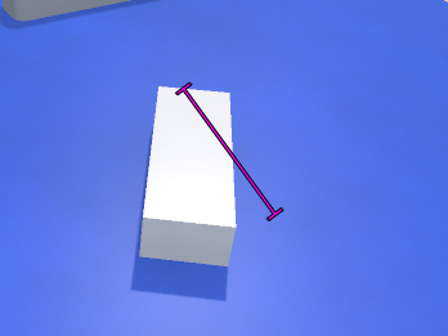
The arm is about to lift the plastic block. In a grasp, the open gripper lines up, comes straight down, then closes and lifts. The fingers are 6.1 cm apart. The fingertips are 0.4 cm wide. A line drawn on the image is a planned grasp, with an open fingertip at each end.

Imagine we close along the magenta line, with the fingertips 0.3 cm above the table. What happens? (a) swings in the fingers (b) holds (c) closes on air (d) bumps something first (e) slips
e
